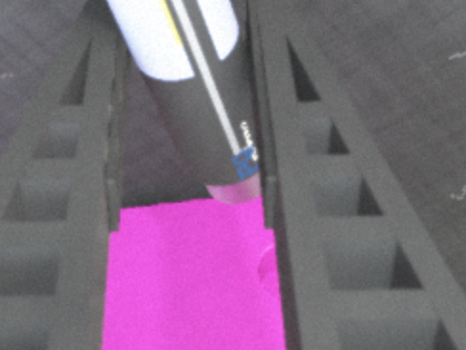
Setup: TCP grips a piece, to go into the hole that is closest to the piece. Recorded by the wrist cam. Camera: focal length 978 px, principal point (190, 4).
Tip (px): (240, 176)
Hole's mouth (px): (291, 268)
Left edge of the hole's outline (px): (258, 270)
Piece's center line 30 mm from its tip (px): (185, 40)
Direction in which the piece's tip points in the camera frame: [0.29, 0.74, 0.61]
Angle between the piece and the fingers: 84°
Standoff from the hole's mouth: 0.026 m
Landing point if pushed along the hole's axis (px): (248, 272)
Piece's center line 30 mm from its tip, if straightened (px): (229, 35)
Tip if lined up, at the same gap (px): (288, 172)
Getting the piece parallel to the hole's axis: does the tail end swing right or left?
Right
